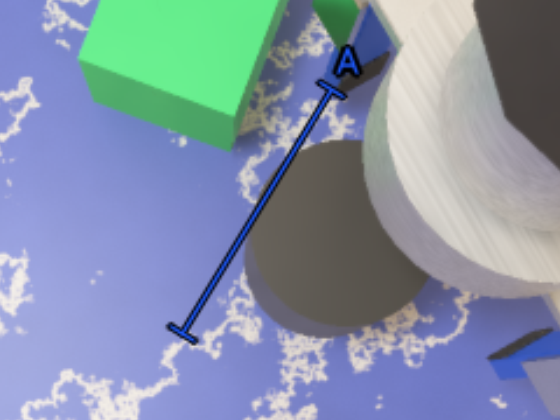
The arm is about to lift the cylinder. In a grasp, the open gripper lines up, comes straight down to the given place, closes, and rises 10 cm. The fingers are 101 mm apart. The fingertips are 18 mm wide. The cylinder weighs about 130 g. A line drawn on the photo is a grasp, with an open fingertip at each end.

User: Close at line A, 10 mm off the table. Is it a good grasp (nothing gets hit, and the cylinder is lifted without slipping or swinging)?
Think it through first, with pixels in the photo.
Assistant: Open fingertips: (182, 333) and (331, 89)
Way in: clear.
The fingers overlap it by 45 mm from their tips.
They meet a corner or a slope.
That's too steep for friction to hold.
Answer: No.
